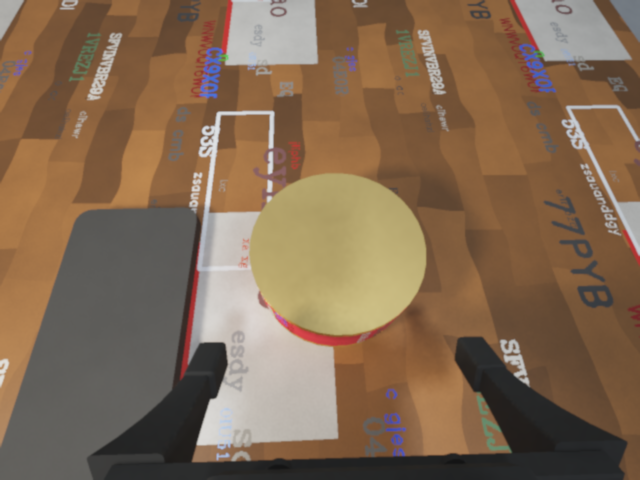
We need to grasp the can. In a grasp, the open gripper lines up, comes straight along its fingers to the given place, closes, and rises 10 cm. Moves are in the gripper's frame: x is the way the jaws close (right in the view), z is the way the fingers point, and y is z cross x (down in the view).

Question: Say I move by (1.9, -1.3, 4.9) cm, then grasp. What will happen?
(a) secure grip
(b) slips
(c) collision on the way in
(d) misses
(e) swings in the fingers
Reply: c

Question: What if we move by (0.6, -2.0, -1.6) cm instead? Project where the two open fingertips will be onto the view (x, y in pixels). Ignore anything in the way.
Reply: (229, 332) and (508, 326)

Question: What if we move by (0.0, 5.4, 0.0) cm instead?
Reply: (240, 466) and (438, 461)

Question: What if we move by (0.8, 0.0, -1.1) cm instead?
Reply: (245, 376) and (495, 371)

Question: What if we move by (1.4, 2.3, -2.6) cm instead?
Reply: (261, 474) and (526, 466)
